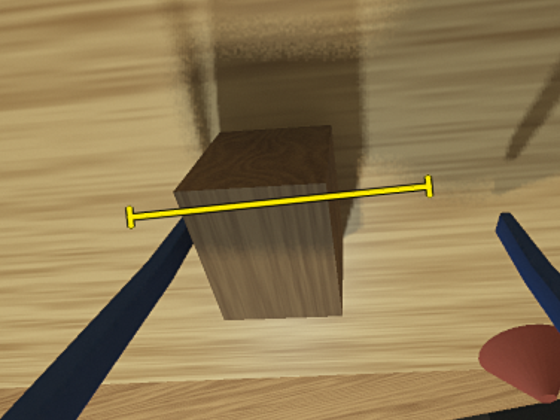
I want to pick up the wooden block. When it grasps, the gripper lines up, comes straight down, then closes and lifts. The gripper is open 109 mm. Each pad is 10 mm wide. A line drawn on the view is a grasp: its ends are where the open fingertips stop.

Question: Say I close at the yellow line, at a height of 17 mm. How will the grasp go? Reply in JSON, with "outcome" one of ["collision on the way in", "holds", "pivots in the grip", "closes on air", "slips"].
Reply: {"outcome": "holds"}
